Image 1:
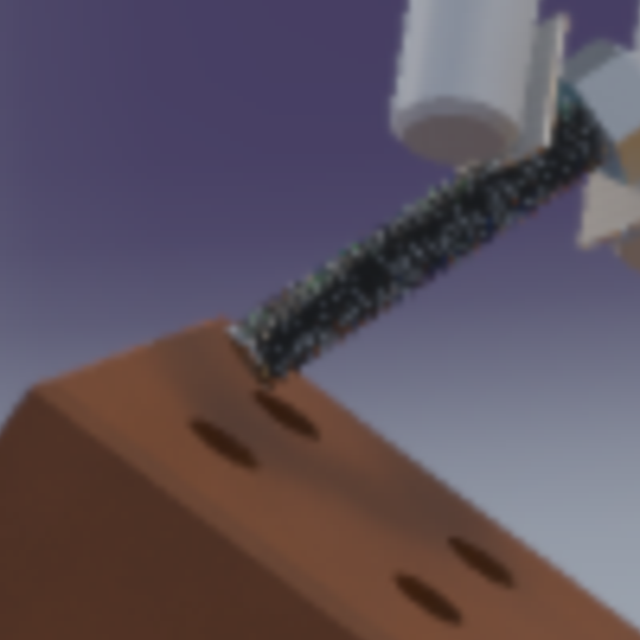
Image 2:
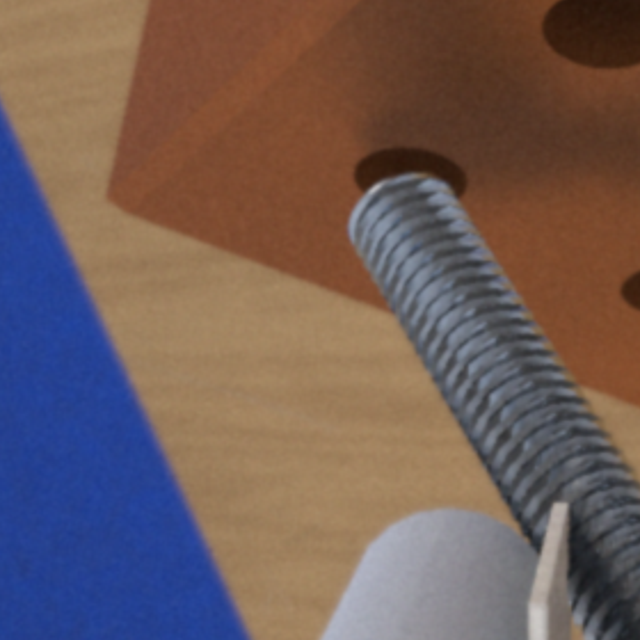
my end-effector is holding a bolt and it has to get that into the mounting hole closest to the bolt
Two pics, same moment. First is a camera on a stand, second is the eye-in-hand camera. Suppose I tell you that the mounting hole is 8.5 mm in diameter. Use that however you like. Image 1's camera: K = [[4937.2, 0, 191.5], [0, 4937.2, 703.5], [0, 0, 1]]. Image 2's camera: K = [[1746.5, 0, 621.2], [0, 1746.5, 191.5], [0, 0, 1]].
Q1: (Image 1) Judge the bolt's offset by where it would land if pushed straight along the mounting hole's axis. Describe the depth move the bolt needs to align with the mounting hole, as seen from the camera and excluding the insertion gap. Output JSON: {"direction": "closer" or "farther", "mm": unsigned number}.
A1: {"direction": "closer", "mm": 5.8}
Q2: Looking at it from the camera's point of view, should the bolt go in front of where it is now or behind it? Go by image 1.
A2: front
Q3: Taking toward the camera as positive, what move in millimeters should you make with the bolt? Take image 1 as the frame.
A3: 5.8 mm
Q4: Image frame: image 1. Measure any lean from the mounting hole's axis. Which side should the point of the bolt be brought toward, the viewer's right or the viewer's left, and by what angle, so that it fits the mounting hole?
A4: The viewer's right, 21.0°
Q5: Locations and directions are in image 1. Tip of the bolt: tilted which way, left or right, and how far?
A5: 21.0° to the left
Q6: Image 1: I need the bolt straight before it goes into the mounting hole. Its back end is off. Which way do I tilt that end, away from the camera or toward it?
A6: Toward the camera.
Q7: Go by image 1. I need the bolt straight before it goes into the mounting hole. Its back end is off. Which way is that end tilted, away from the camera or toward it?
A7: Away from the camera.
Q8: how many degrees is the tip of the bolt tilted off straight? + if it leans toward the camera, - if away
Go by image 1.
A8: +24.0°
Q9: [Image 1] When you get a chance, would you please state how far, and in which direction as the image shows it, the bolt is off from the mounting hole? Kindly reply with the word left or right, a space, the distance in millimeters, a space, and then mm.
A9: left 2.8 mm
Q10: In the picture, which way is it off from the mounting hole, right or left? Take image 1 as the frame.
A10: left
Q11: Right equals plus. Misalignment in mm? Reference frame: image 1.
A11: -2.8 mm
